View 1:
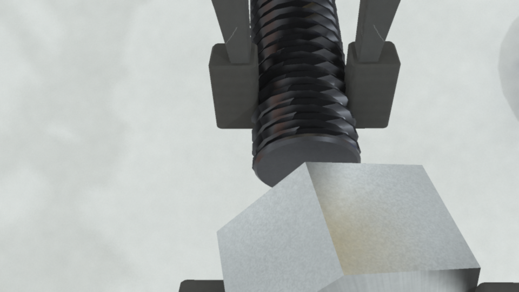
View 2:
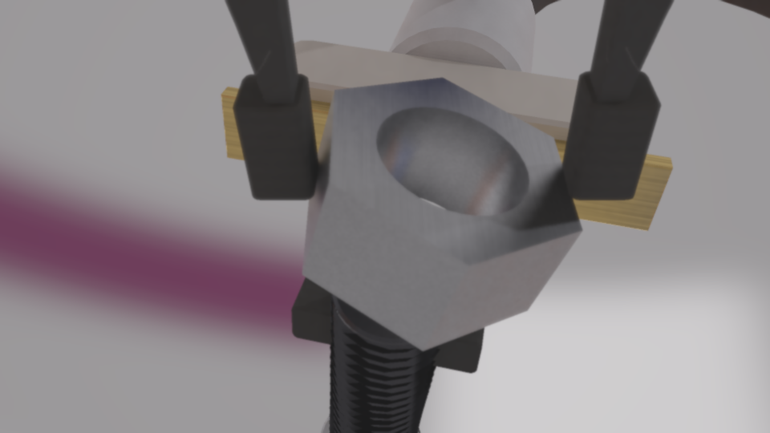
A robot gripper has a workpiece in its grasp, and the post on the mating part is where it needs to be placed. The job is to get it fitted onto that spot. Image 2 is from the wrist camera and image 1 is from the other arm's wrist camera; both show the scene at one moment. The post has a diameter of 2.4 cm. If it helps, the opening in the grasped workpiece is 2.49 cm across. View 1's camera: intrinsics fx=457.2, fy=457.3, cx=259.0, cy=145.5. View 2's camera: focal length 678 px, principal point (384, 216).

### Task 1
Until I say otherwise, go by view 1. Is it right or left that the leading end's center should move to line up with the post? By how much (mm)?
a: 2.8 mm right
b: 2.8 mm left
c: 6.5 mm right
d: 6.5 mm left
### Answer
b
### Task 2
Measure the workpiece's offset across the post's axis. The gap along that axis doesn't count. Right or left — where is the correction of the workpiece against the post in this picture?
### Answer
Left
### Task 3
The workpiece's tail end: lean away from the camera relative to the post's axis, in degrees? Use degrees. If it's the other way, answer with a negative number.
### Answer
-8.1
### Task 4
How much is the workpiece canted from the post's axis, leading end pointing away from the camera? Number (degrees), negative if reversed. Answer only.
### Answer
8.1
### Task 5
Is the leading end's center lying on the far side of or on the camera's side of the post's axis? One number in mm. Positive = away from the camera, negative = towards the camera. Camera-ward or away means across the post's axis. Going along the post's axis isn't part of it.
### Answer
-0.4
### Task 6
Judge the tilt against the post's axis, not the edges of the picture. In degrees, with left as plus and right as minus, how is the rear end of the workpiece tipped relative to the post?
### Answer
-10.9°
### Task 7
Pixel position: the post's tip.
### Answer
(307, 169)
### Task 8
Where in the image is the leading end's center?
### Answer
(326, 228)
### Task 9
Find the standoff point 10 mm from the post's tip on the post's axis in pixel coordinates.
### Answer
(310, 211)
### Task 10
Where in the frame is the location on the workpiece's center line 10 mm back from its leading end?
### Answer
(342, 274)
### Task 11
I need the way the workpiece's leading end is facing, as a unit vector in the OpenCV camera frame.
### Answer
[-0.19, -0.72, 0.67]
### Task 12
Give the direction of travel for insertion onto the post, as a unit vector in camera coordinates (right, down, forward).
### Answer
[-0.02, -0.83, 0.55]
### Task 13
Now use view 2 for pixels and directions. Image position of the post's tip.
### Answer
(392, 287)
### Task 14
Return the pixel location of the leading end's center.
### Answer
(414, 244)
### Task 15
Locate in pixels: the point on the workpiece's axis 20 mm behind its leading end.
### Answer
(453, 159)
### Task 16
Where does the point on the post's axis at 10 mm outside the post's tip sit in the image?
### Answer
(396, 257)
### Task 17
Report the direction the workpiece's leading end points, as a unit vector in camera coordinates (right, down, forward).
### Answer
[-0.27, 0.69, 0.67]
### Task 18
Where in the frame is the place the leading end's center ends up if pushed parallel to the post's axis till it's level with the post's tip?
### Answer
(407, 287)
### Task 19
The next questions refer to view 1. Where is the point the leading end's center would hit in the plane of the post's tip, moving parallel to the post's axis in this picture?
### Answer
(320, 167)
